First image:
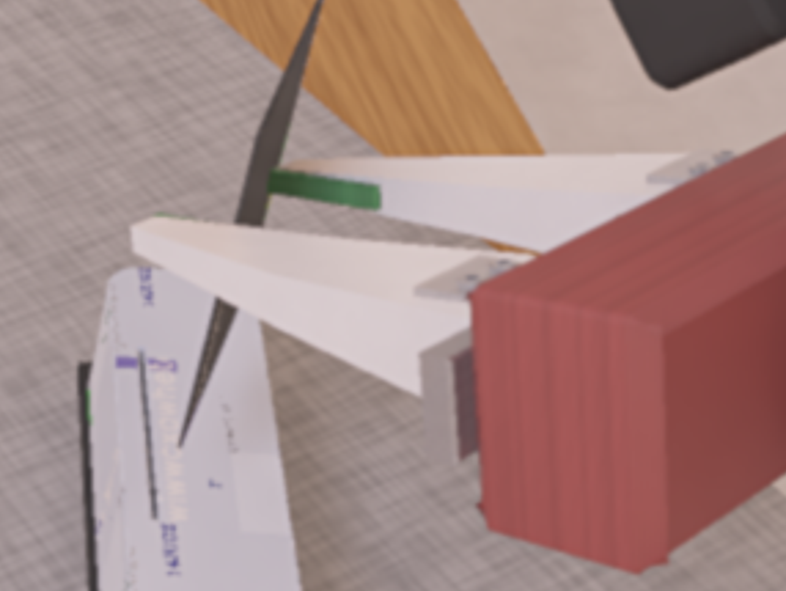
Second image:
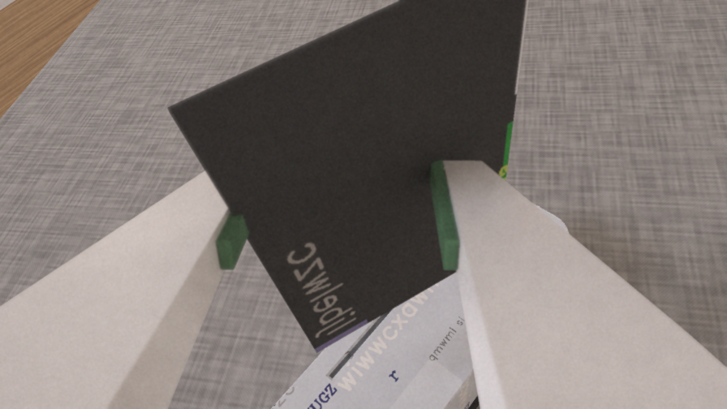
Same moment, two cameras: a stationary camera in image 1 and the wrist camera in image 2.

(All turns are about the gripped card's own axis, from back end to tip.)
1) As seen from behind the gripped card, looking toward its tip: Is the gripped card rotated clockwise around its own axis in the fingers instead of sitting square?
no
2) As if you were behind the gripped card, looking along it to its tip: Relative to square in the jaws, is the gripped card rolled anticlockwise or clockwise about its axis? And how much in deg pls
30° anticlockwise
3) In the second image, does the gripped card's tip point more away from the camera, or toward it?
away
